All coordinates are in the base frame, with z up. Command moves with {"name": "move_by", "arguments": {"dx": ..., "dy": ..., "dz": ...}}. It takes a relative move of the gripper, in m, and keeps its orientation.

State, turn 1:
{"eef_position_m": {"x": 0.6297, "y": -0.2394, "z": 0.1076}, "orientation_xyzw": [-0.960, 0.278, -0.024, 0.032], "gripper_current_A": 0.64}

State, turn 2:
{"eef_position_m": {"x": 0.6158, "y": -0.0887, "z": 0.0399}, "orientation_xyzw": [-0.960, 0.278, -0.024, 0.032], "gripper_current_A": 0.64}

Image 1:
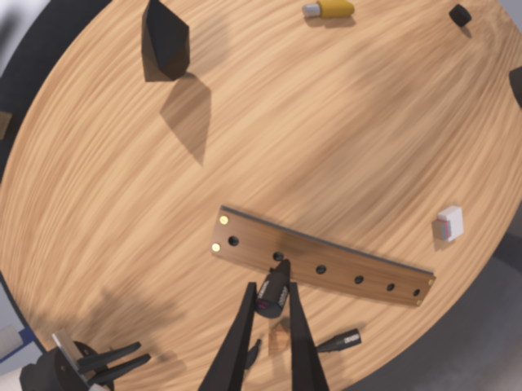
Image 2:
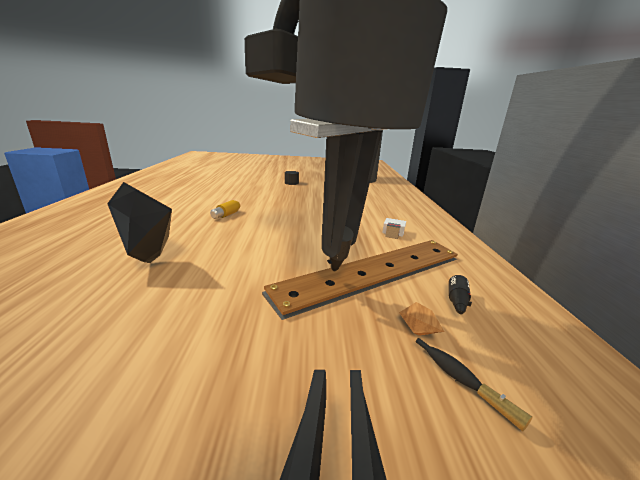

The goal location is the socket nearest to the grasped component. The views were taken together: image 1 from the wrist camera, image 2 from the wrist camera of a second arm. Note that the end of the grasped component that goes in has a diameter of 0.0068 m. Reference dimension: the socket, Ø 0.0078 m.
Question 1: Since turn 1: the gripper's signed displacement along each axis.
{"x": -0.0139, "y": 0.1507, "z": -0.0677}
